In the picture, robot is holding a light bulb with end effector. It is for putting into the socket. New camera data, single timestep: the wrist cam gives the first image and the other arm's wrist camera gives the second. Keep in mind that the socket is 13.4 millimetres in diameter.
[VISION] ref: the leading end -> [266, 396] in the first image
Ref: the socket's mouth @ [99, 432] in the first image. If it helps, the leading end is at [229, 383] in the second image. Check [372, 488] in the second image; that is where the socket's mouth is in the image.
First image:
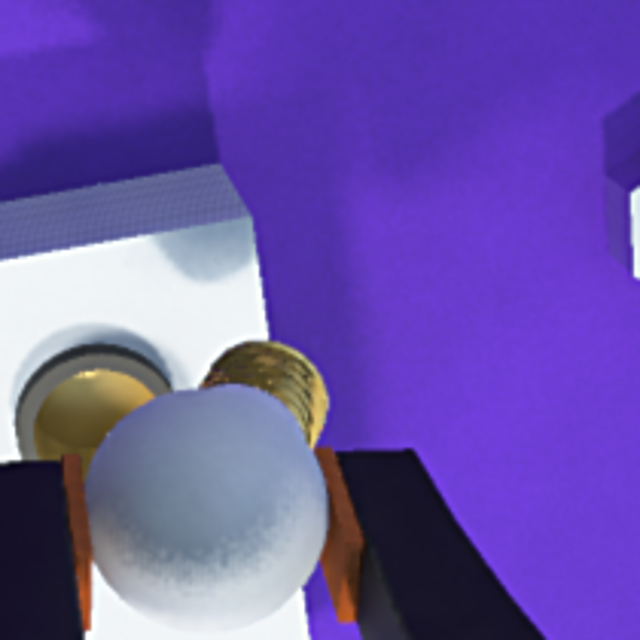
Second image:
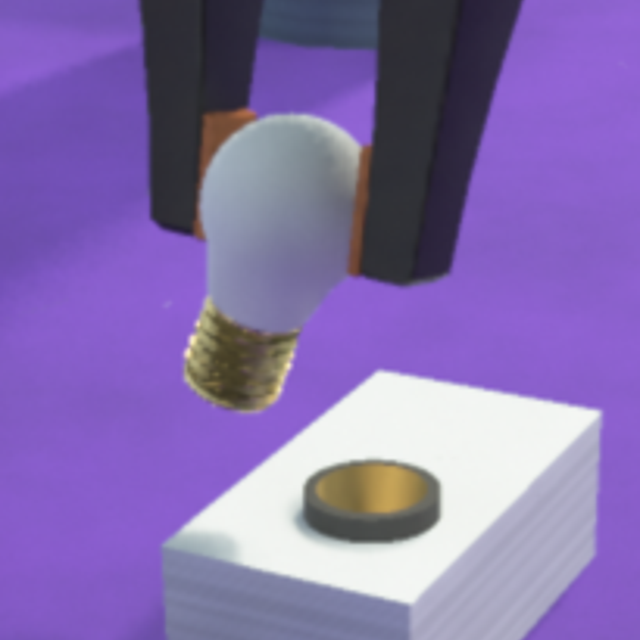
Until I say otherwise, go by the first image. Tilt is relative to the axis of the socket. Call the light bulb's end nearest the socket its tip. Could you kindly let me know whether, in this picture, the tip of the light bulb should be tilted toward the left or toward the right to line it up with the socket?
The tip should be tilted toward the left.

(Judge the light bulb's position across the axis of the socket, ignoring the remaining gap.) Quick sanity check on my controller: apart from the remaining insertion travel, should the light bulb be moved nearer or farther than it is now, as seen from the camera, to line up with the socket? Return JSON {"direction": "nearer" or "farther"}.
{"direction": "farther"}
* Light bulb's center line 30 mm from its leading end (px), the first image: [189, 537]
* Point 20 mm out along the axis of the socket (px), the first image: [118, 514]
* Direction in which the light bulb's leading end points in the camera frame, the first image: [0.34, -0.35, 0.87]
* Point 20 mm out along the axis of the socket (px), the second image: [371, 332]
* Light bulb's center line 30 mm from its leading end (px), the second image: [305, 167]
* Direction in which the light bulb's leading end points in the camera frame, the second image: [-0.30, 0.73, 0.62]
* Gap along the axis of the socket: 13.1 mm
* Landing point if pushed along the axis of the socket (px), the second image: [233, 484]
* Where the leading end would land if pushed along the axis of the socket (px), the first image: [244, 349]

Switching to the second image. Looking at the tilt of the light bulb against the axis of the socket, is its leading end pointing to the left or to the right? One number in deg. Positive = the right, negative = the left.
-18.2

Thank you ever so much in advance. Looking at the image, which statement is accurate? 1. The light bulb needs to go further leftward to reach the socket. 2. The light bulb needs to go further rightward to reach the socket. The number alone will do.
2

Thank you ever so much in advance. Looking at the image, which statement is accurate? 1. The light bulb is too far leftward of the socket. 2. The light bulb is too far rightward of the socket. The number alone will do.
1

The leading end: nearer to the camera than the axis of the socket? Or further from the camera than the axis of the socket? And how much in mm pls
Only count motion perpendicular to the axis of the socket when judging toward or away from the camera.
Further, 2.1 mm

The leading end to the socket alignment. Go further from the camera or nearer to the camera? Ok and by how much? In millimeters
Nearer, 2.1 mm
